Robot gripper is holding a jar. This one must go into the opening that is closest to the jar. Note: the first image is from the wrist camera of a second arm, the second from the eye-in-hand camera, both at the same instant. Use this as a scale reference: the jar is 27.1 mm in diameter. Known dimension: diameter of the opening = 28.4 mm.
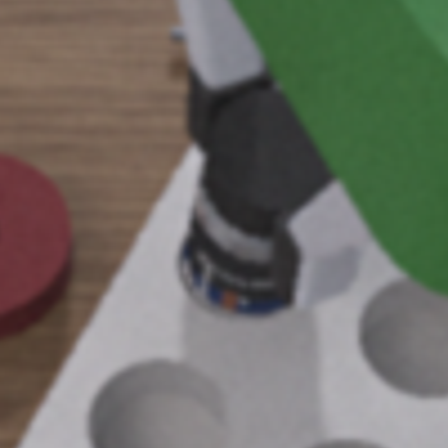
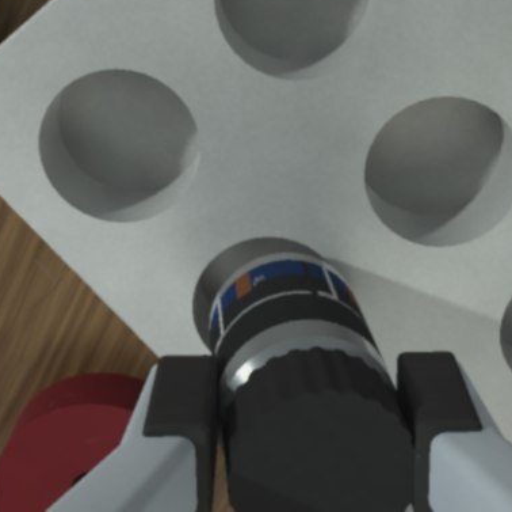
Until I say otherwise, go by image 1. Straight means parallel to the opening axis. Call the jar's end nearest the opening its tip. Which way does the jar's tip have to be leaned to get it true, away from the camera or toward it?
Toward

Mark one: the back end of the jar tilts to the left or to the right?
right

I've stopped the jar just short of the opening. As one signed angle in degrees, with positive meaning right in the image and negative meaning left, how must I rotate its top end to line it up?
-5.2°

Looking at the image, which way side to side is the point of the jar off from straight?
Left

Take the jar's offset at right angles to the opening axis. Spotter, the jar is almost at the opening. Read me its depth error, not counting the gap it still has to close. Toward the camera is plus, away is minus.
+2.7 mm
